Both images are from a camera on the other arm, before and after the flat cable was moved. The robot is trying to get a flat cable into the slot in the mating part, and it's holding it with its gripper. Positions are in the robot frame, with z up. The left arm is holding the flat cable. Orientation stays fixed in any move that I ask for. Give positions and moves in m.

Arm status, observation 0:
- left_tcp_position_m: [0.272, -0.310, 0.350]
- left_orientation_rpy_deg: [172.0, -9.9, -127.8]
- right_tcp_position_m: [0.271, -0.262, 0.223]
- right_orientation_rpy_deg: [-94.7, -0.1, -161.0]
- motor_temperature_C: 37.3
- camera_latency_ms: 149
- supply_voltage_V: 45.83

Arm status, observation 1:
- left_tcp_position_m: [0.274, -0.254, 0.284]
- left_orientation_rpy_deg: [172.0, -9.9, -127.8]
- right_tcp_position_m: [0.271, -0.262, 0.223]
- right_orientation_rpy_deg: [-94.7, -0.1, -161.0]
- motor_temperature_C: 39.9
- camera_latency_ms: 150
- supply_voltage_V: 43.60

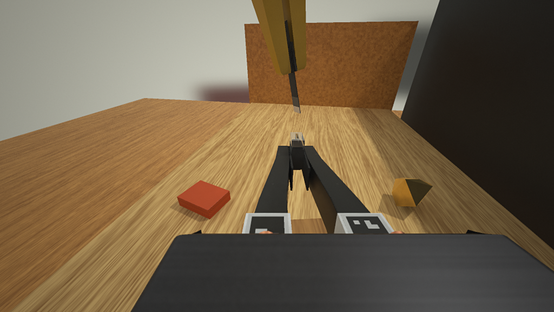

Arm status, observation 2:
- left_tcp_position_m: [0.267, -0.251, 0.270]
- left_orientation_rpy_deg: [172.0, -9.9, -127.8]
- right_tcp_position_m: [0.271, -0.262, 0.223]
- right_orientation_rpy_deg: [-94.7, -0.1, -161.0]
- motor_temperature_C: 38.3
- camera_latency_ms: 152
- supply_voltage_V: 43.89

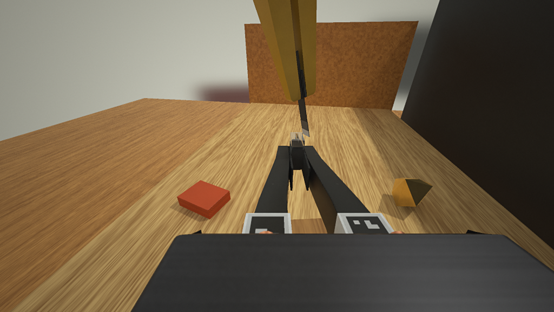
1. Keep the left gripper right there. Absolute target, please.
[0.267, -0.251, 0.270]
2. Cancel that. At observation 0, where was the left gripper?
[0.272, -0.310, 0.350]
